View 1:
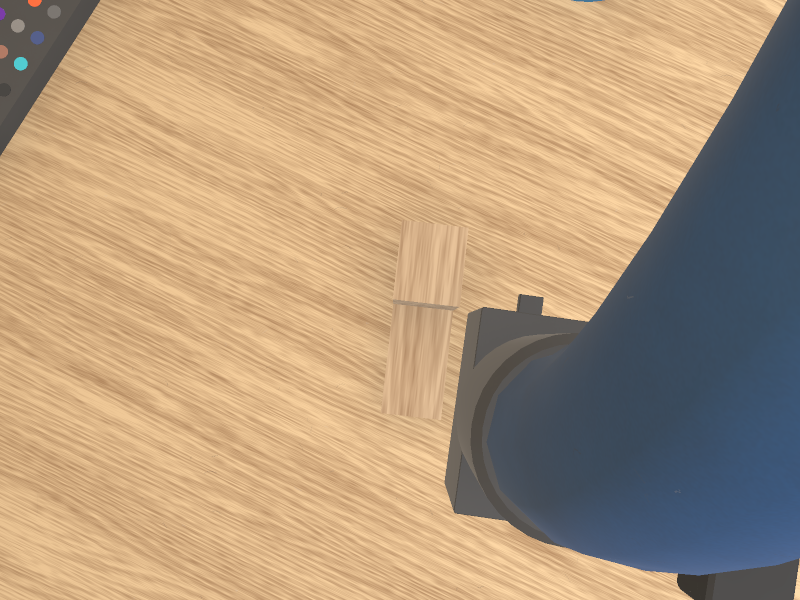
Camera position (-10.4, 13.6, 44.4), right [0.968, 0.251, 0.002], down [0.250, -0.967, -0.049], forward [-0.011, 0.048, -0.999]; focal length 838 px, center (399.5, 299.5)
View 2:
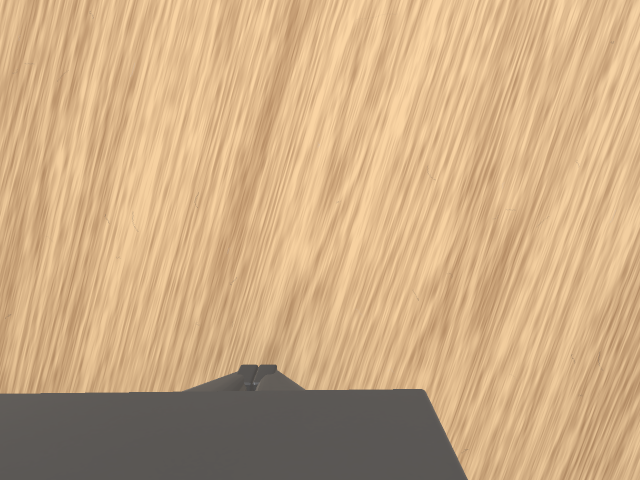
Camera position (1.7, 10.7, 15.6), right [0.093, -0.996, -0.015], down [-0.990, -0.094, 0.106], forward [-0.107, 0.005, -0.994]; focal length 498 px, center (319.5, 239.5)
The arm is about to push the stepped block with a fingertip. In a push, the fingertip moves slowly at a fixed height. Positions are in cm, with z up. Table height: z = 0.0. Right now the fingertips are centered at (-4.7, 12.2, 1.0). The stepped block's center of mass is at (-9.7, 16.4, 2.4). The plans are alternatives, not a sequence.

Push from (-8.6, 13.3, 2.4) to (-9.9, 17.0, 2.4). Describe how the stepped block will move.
It slides along with almost no turn.

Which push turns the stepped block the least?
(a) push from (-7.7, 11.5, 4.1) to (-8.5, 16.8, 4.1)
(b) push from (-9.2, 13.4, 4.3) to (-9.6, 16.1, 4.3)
(b)

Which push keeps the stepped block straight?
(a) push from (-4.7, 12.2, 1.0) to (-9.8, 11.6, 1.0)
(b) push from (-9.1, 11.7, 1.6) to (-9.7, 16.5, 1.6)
(b)

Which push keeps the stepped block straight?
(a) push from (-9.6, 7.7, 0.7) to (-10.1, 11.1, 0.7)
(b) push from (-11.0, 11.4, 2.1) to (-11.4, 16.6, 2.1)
(a)
